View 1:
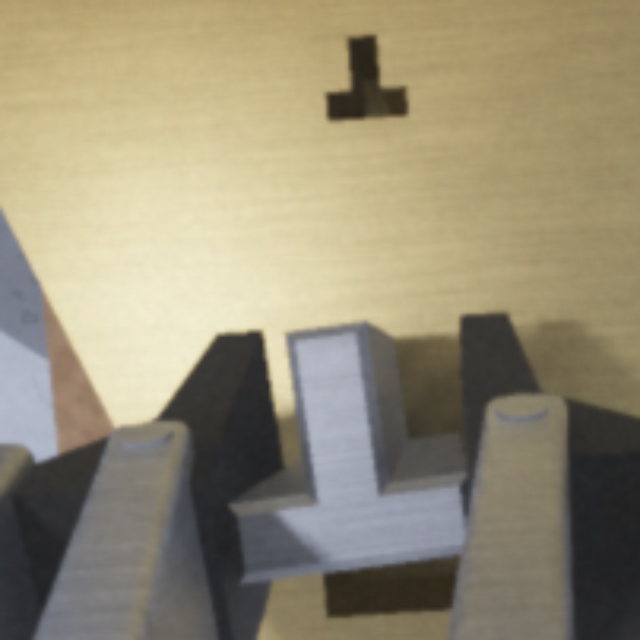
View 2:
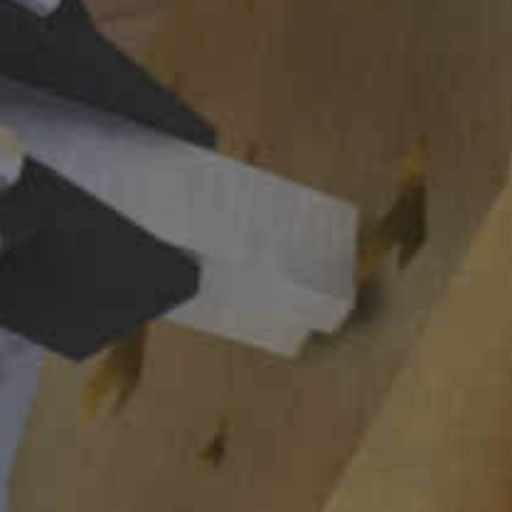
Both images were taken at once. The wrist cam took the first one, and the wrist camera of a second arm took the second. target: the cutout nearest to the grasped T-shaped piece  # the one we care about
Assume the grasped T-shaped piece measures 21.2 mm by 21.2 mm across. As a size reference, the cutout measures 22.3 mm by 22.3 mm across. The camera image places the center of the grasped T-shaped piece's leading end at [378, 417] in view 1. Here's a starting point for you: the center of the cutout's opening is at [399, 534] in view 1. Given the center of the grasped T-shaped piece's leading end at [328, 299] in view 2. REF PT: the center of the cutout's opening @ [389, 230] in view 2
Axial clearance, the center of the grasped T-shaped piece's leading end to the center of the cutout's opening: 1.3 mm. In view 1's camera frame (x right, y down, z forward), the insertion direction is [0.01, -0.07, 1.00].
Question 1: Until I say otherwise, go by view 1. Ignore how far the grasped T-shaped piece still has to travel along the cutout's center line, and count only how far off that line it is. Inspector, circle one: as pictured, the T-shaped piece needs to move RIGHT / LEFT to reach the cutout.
Right
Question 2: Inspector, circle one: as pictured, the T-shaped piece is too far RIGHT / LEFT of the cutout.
Left
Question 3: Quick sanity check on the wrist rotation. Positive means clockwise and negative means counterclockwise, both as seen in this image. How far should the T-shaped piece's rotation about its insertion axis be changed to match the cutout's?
4°
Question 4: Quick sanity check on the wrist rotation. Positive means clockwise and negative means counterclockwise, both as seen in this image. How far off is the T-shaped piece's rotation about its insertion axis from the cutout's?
-4°
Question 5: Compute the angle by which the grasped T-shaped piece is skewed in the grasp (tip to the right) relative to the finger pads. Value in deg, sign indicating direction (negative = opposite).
-2
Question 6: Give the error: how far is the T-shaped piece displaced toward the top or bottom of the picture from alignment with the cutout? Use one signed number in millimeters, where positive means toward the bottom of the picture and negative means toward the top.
-16.5 mm
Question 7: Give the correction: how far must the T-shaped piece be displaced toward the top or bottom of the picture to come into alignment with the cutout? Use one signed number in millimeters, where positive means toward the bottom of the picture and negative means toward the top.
+16.5 mm
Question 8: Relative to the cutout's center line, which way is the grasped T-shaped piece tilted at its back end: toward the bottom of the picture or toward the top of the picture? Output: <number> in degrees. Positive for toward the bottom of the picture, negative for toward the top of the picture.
-1
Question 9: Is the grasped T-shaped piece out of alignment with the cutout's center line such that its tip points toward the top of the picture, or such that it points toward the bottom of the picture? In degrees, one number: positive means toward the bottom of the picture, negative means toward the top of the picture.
1
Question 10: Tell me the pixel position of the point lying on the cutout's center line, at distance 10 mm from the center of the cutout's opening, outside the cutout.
[395, 546]
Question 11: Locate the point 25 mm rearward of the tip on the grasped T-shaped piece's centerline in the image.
[367, 426]
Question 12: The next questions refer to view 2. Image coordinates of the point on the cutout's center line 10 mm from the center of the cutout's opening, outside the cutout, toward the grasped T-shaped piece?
[325, 207]
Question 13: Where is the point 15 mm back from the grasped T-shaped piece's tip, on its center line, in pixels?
[232, 267]
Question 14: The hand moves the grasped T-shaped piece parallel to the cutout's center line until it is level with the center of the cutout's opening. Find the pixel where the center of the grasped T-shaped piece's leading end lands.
[336, 302]
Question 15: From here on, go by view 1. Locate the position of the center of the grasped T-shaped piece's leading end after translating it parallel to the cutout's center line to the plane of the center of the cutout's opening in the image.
[379, 416]
